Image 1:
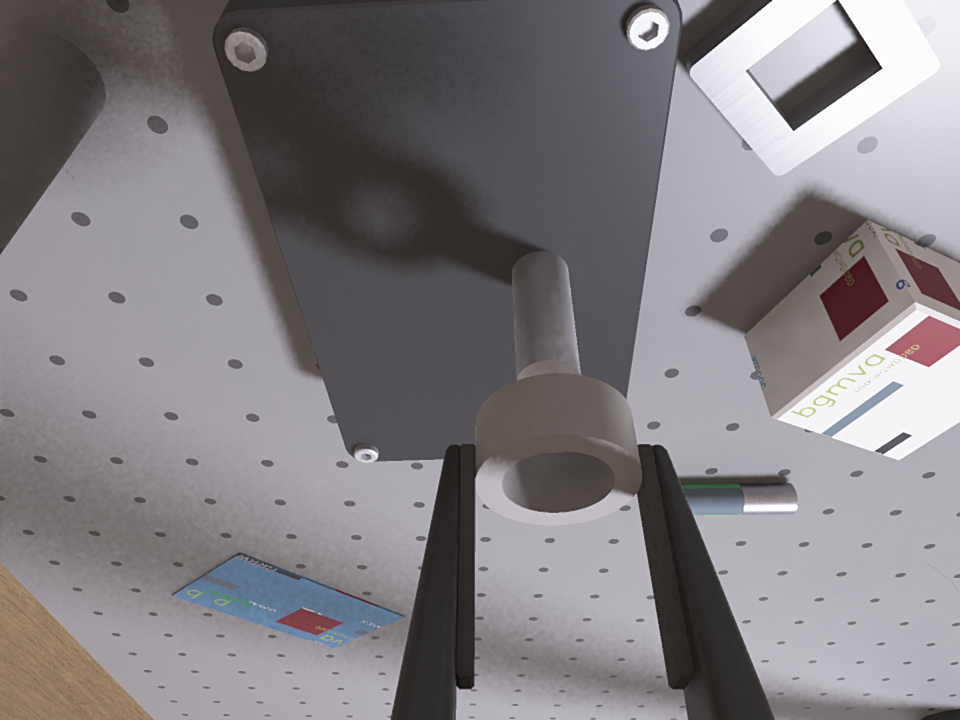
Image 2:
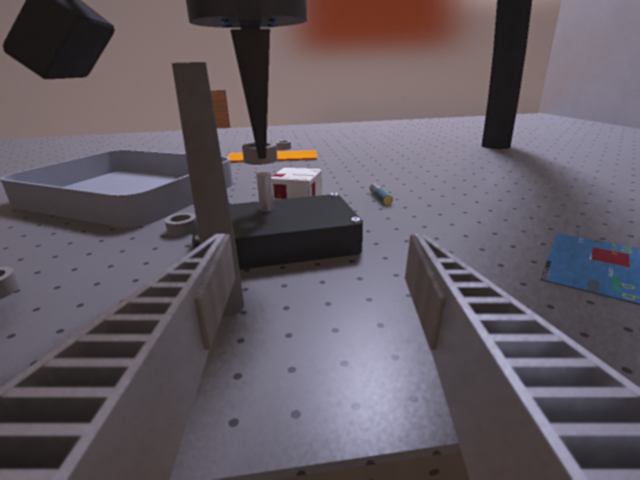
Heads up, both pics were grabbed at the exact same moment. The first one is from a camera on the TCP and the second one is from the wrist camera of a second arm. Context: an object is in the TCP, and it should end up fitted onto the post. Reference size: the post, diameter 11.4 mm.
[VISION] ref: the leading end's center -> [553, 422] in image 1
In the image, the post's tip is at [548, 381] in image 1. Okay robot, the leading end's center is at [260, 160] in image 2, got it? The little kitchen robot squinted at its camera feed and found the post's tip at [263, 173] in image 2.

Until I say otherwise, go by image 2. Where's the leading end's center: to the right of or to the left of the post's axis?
left
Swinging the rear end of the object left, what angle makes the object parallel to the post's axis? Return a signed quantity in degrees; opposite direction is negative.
0.0
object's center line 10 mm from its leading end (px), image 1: [557, 473]
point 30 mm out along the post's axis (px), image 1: [561, 535]
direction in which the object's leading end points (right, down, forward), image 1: [0.00, -0.74, 0.67]
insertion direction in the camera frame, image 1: [0.00, -0.74, 0.67]
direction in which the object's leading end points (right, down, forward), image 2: [0.03, 0.91, 0.42]
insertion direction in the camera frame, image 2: [0.03, 0.91, 0.42]
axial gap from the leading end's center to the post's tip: 9.9 mm
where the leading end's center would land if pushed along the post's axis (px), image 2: [262, 173]
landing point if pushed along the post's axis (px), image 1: [549, 377]
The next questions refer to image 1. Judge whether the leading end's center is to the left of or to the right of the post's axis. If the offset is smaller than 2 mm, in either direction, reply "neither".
neither
